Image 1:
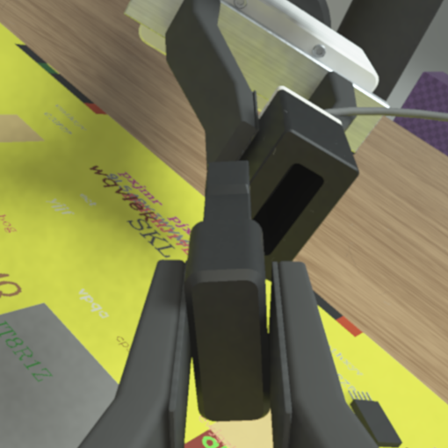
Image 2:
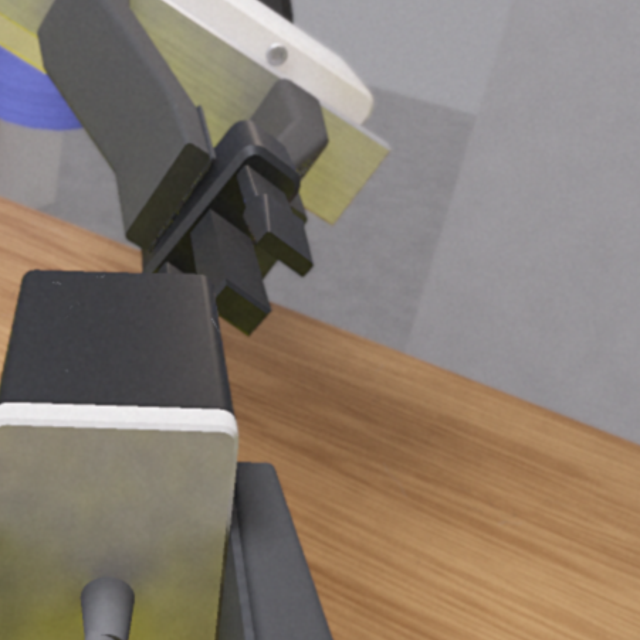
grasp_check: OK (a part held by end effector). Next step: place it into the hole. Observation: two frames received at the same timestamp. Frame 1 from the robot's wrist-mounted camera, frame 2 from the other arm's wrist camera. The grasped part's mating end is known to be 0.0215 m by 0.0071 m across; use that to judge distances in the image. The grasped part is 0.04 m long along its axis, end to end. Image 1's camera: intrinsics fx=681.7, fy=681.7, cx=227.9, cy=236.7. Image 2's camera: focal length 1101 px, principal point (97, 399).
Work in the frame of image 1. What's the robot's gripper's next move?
Twist the part 35° clockwise, as seen from its tail end. Shift the part 9.6 mm right and 11.2 mm to the far side. Then guide it straight in.
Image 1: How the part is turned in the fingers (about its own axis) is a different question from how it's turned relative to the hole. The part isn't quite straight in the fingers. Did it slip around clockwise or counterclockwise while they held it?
It slipped around counterclockwise, 4 degrees.
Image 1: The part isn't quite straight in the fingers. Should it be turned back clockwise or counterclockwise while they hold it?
It should be turned back clockwise, 4 degrees.
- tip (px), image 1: (231, 210)
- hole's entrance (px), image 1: (280, 211)
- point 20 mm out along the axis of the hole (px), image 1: (286, 260)
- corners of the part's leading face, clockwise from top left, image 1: (207, 162), (248, 160), (253, 255), (215, 257)
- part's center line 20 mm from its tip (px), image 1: (230, 272)
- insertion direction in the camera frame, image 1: [0.01, -0.50, 0.87]
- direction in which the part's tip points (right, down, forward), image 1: [0.01, -0.51, 0.86]
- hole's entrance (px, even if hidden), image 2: (112, 417)
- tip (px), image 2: (237, 309)
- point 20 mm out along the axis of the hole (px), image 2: (114, 332)
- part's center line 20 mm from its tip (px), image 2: (223, 247)
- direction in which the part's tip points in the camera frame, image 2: [-0.02, 0.48, -0.87]
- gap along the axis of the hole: 19.9 mm
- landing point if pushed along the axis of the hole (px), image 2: (254, 392)
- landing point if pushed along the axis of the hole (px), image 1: (231, 165)
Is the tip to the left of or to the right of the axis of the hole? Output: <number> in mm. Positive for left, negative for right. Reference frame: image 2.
-14.7
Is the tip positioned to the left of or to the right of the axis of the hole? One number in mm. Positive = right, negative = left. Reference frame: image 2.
14.7
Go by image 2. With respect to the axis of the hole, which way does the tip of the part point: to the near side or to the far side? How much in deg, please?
0°
